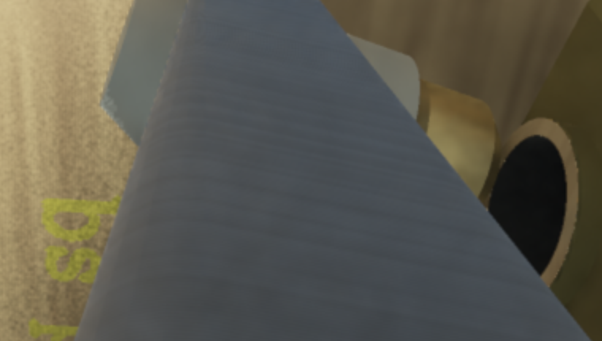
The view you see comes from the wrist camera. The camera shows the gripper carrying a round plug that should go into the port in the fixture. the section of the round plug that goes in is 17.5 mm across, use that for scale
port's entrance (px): [523, 212]
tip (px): [473, 169]
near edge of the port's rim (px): [564, 222]
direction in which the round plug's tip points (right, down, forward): [0.94, 0.31, 0.15]
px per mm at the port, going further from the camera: 4.2
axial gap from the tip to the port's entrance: 1.8 mm
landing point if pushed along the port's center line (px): [486, 172]
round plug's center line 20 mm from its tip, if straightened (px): [325, 137]
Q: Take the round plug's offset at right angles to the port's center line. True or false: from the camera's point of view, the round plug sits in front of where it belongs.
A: False
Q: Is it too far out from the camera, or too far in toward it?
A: Too far out from the camera, 11.5 mm.
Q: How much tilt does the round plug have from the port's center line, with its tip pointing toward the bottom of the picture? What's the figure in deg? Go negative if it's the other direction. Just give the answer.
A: 5.9
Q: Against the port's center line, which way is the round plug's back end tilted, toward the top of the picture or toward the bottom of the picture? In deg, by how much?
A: 5.9 deg up
